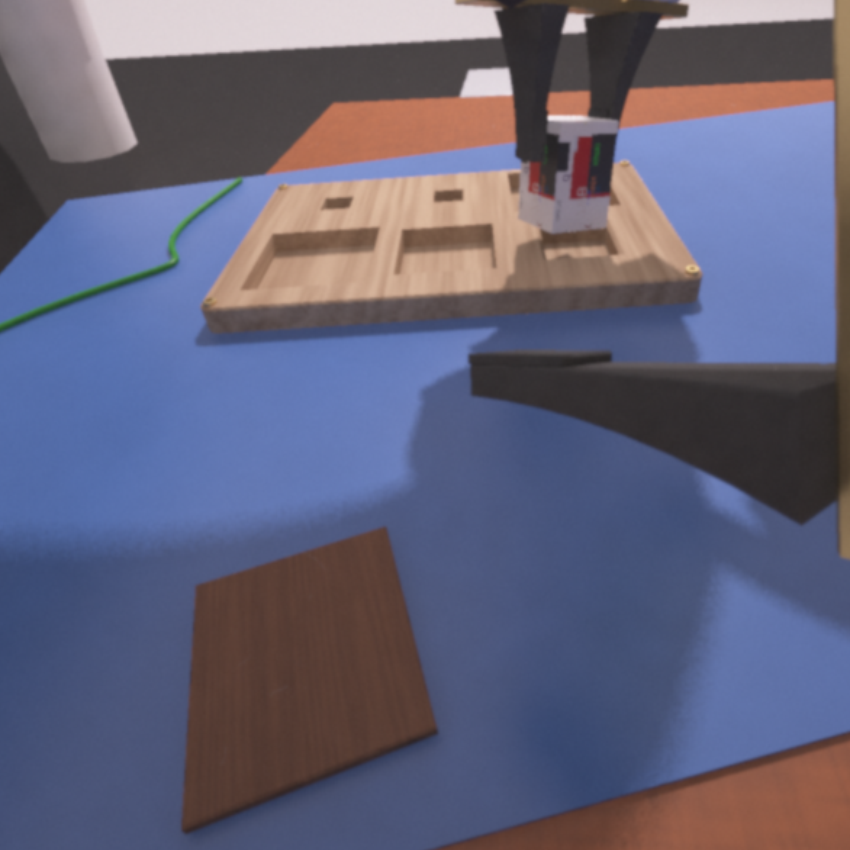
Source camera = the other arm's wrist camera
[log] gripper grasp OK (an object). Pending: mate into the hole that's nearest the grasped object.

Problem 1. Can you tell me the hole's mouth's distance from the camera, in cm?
32.7 cm
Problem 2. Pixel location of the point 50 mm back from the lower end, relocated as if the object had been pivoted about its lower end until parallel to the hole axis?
[563, 125]
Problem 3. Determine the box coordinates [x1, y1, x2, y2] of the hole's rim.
[539, 221, 620, 257]
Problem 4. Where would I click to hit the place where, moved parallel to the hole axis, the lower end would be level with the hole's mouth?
[560, 242]
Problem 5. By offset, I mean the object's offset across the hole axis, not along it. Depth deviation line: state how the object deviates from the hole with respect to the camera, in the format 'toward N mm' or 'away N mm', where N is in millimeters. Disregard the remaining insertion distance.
toward 4.0 mm
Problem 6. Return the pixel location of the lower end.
[561, 223]
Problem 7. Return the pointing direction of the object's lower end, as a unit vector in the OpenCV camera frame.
[-0.02, 0.90, 0.43]
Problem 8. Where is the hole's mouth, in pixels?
[577, 238]
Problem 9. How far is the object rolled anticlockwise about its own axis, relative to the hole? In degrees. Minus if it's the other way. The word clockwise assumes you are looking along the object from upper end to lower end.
25.7
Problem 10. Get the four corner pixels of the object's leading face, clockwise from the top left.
[517, 219], [569, 214], [606, 227], [552, 233]
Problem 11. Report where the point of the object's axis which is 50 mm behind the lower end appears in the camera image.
[569, 121]
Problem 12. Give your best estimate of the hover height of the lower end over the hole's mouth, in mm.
10.9 mm
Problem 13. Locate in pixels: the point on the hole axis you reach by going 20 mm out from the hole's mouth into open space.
[579, 203]
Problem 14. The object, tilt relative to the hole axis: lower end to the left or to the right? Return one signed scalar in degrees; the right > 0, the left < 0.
-3.2
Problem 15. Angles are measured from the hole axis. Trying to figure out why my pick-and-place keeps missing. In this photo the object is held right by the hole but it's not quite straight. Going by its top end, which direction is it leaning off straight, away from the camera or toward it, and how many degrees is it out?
Away from the camera, 12.3°
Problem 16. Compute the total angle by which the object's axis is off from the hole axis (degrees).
12.7 degrees
